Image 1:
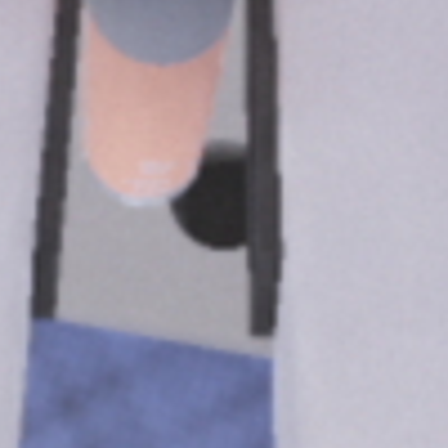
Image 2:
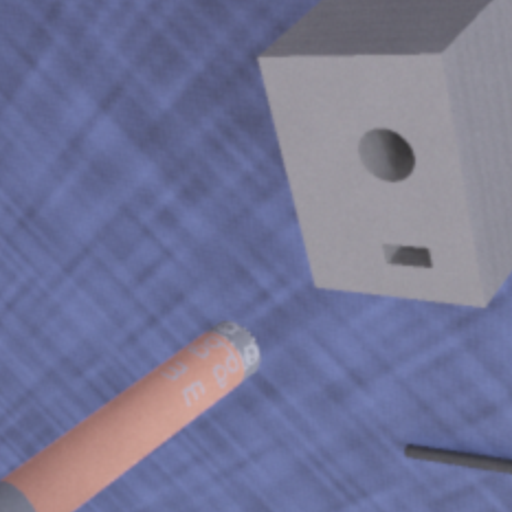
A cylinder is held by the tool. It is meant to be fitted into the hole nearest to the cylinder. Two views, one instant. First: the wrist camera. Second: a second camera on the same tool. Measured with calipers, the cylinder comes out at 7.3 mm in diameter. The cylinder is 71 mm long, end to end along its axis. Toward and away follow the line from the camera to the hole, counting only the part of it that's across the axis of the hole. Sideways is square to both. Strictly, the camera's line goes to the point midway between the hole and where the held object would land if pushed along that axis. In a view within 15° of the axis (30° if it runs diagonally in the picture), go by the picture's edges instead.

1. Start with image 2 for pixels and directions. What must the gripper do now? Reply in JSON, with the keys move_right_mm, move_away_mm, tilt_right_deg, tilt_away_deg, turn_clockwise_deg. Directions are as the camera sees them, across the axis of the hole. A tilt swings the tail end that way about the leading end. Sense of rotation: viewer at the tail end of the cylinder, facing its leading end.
{"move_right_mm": -2.5, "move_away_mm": -0.9, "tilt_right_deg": 9, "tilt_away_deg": -1, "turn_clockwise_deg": 0}
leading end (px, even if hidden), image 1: (141,149)
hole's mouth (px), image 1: (223,194)
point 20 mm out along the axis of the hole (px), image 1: (205,170)
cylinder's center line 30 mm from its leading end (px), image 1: (155,29)
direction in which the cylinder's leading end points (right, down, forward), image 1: [0.04, 0.38, 0.92]
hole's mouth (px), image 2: (386,155)
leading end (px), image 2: (241,343)
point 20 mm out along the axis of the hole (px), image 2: (316,232)
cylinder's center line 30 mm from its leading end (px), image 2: (65,474)
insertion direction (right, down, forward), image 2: [0.60, -0.58, 0.55]
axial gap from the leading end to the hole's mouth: 42 mm
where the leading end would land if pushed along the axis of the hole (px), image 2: (396,170)
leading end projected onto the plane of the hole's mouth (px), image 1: (190,203)

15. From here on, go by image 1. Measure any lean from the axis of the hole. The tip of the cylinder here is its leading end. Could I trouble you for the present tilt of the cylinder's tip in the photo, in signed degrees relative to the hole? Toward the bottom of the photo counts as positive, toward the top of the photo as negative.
+6°
